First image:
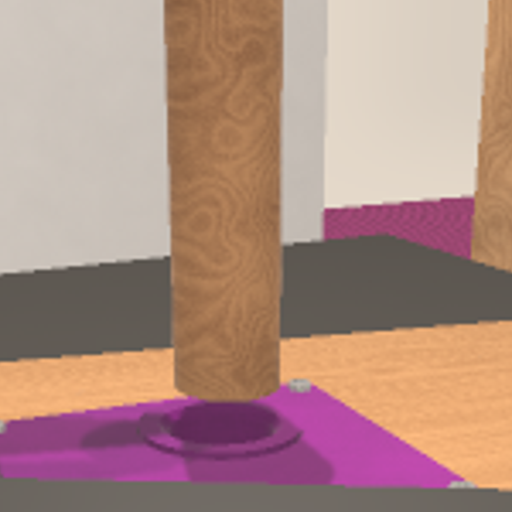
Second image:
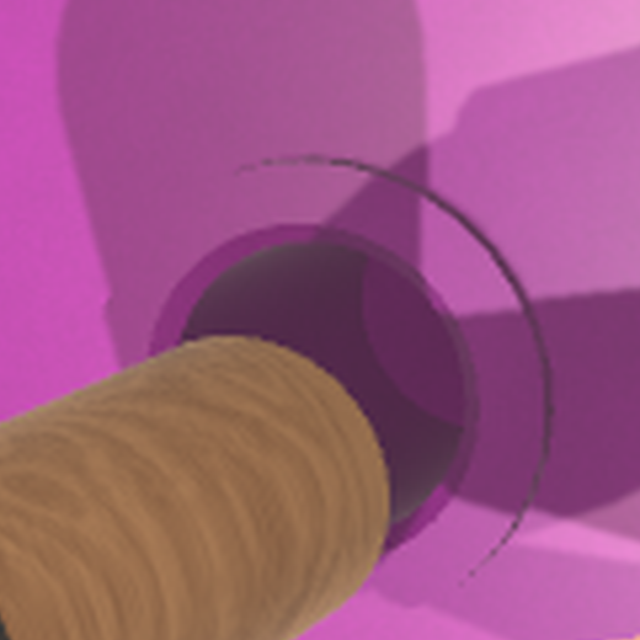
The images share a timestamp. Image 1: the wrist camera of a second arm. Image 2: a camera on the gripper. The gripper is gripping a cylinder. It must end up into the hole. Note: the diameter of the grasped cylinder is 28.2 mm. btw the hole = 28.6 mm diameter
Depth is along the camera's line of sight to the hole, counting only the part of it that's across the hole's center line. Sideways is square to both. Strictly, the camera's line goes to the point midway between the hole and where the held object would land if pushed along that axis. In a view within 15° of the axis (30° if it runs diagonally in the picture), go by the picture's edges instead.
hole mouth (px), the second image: [304, 397]
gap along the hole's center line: 8.6 mm
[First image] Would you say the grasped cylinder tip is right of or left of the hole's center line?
right
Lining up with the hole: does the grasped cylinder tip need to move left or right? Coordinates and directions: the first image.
left
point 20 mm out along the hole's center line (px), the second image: [203, 447]
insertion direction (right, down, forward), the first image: [-0.06, 0.91, 0.41]
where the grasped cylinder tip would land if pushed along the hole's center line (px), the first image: [227, 414]
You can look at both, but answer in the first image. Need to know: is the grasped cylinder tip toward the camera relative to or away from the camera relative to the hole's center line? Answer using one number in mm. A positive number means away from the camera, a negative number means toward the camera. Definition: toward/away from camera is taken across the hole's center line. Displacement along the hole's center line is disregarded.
6.9
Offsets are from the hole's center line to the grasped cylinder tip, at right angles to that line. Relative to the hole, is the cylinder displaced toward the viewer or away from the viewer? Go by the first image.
Away from the viewer
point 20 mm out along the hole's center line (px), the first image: [219, 351]
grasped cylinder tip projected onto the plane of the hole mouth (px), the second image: [280, 464]
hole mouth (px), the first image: [220, 422]
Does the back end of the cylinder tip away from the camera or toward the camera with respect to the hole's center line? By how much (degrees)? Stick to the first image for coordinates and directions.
0 deg
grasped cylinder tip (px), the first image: [227, 384]
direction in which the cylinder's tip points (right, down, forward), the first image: [-0.06, 0.91, 0.41]
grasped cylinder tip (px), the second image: [239, 486]
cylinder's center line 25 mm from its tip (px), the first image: [226, 293]
